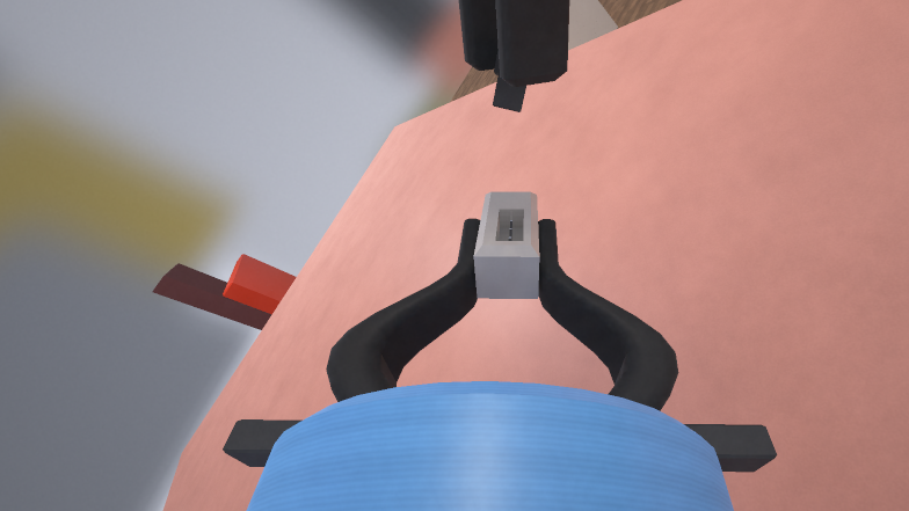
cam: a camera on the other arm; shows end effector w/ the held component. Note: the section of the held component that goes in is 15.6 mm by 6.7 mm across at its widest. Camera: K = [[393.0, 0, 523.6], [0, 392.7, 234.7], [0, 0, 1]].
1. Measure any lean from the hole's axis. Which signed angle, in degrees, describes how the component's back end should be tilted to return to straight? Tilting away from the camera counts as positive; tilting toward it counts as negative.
-15°
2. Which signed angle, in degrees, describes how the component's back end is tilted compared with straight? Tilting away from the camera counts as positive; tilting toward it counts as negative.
+15°
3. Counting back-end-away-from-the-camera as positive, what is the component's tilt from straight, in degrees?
15 degrees
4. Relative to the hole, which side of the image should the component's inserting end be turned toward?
Right
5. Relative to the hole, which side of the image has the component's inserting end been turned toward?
Left
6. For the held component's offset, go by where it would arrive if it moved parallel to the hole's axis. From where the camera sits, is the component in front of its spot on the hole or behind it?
behind
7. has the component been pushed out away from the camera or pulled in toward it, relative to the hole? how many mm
pushed out away from the camera, 9 mm
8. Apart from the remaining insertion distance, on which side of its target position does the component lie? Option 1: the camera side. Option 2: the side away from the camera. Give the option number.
2
